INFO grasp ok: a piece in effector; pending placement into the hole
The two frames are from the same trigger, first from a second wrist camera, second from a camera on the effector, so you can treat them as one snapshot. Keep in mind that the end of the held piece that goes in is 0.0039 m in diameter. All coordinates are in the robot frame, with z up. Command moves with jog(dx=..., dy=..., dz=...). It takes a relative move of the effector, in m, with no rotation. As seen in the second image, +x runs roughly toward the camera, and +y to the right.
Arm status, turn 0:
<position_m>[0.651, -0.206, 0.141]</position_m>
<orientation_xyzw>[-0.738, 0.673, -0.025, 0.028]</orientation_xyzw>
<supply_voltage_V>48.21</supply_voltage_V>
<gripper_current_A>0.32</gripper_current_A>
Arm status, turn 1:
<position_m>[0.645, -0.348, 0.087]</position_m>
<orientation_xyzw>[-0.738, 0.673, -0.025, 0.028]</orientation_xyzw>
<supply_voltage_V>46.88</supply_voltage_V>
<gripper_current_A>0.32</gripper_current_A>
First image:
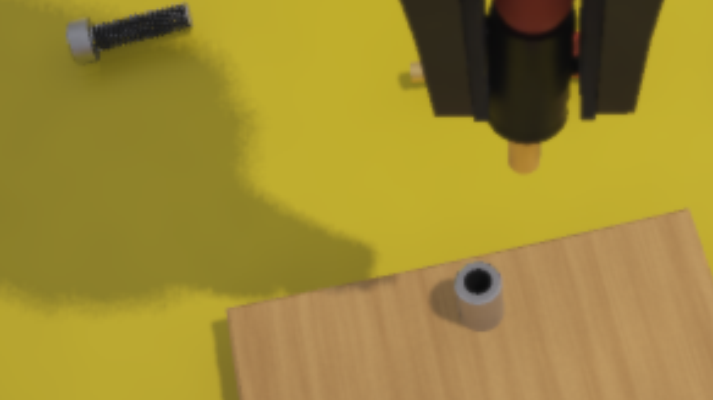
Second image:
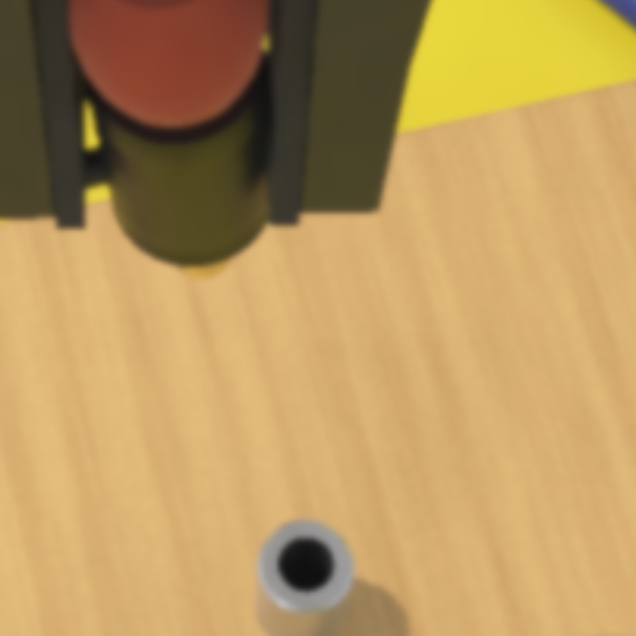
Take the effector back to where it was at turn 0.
jog(dx=0.006, dy=0.142, dz=0.054)
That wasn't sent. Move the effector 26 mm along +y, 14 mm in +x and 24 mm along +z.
jog(dx=0.014, dy=0.026, dz=0.024)
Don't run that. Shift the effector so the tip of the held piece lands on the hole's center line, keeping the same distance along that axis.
jog(dx=0.005, dy=0.008, dz=0.000)
